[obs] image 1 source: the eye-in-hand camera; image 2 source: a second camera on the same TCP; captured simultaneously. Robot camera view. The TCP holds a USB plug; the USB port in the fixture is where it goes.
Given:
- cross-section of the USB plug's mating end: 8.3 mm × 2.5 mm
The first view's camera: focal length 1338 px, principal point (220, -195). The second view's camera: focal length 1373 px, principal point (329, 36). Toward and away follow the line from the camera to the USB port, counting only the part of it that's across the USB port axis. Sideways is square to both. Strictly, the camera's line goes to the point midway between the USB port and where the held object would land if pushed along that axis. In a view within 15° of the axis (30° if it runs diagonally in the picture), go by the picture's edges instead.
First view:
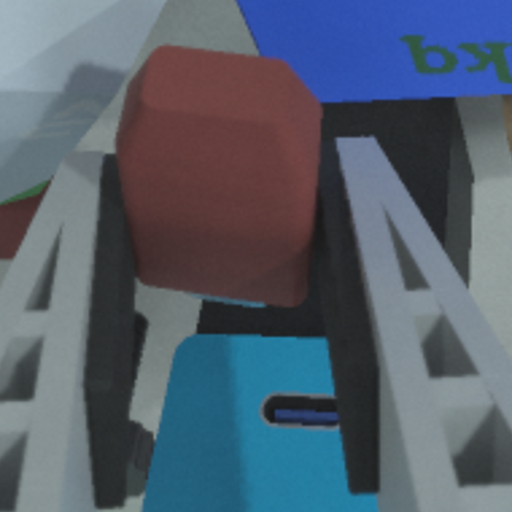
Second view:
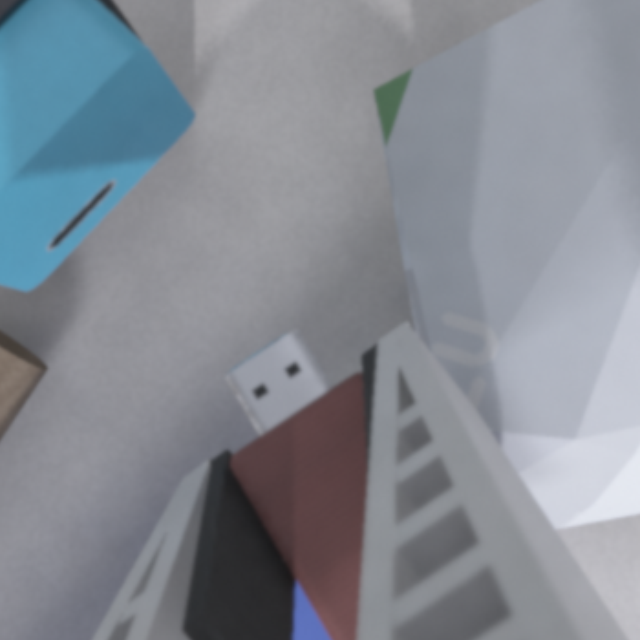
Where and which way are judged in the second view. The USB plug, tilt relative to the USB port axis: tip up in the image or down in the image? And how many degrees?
up, 15°

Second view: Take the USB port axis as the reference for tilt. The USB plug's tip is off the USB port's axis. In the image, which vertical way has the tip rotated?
Up

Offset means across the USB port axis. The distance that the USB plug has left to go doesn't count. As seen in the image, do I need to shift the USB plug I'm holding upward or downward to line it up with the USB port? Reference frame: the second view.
downward

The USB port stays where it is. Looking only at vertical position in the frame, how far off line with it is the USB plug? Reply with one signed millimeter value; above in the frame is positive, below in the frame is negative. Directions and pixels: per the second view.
+2.5 mm

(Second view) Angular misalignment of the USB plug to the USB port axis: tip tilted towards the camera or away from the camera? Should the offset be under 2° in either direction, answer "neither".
away

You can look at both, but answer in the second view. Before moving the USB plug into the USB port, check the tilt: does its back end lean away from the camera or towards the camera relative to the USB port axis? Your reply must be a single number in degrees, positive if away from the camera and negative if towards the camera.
-5

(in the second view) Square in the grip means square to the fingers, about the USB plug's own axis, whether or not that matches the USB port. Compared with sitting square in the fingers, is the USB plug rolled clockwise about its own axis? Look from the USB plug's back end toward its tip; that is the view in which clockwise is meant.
yes
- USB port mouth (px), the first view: (304, 410)
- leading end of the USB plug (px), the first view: (227, 290)
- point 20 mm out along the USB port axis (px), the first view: (257, 306)
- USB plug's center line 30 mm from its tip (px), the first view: (218, 122)
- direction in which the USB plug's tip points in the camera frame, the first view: [0.02, 0.69, 0.73]
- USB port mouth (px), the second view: (81, 215)
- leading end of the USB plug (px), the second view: (260, 351)
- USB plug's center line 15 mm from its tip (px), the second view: (344, 490)
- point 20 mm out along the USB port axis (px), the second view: (227, 356)
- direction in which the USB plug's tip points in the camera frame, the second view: [-0.53, -0.78, 0.32]
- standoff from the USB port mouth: 22.0 mm
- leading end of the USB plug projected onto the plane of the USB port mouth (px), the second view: (100, 197)
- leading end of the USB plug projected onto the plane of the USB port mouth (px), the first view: (281, 405)
